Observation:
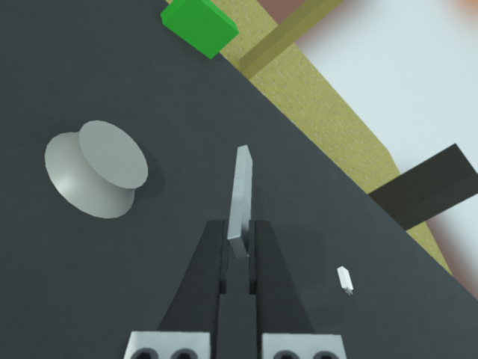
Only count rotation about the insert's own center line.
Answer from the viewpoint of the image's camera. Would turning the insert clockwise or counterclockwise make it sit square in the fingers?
Clockwise

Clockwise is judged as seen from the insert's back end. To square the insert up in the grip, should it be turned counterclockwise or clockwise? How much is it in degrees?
19 deg clockwise
